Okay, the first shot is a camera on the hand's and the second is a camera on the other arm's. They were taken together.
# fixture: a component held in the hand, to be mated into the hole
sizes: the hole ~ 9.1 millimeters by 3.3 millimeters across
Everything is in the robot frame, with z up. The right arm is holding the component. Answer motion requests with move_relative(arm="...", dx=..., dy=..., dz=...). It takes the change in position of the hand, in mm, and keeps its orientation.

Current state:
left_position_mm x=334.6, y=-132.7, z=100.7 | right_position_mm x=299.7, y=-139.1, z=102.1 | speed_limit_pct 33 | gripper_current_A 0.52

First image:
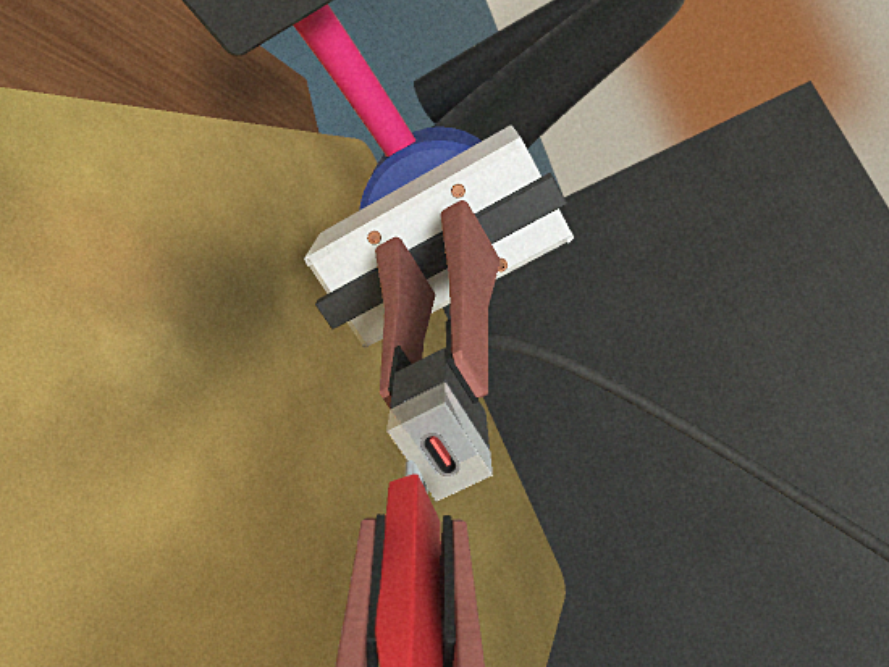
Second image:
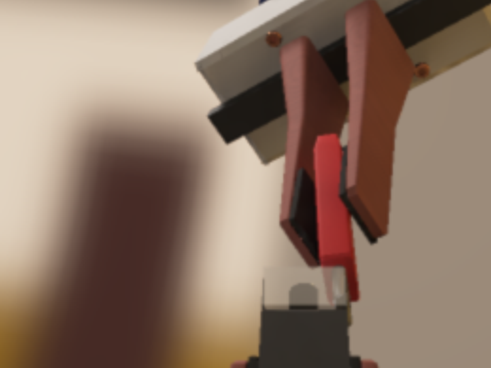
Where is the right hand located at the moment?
x=299.7, y=-139.1, z=102.1
